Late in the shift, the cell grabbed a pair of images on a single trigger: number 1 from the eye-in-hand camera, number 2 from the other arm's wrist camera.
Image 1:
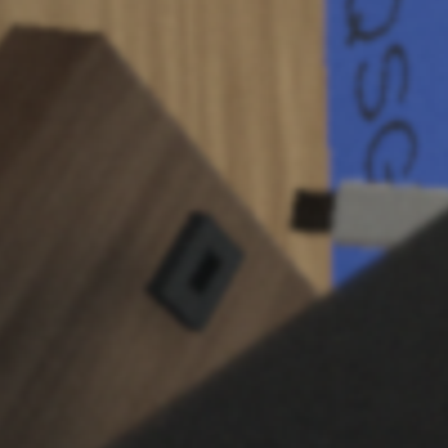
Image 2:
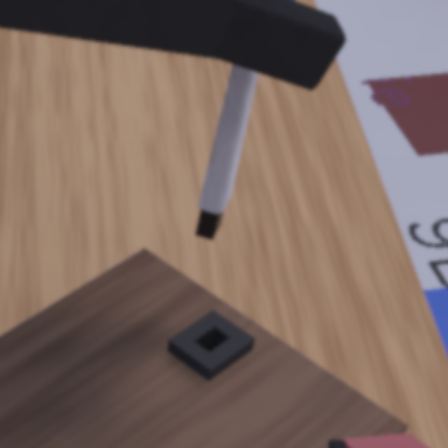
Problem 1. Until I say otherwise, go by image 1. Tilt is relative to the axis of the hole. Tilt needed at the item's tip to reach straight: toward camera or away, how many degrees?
Away, 3°

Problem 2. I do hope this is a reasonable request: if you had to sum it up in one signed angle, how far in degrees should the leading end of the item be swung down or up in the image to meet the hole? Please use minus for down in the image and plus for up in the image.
+5°

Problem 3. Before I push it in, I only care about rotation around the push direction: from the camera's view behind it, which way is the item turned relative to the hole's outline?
Counterclockwise

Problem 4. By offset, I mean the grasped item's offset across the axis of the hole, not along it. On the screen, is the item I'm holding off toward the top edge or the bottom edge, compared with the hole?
top

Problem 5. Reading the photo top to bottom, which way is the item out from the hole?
Toward the top

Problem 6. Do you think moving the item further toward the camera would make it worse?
Yes

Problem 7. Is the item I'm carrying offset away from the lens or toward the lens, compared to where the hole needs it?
It's offset toward the lens.
